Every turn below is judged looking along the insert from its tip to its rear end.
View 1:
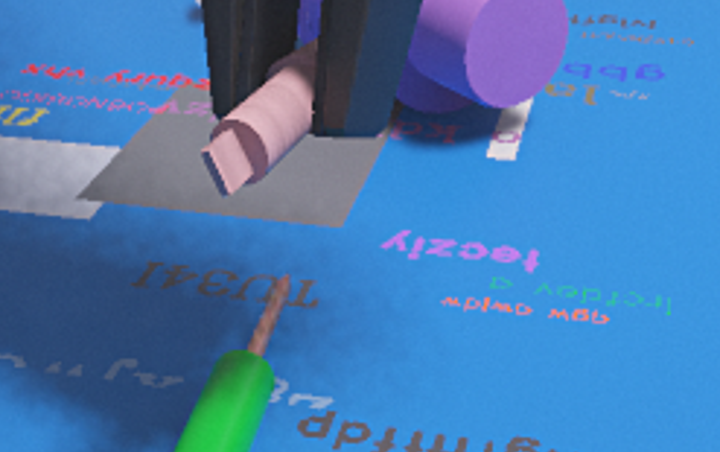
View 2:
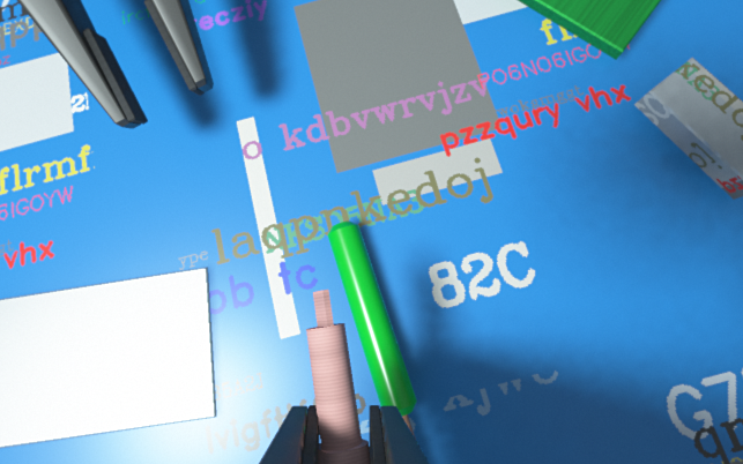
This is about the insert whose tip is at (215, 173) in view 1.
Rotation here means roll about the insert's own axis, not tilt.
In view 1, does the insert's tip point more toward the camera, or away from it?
toward
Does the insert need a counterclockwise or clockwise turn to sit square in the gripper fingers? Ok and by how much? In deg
22.2 degrees clockwise
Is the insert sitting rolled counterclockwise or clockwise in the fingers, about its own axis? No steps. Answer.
counterclockwise
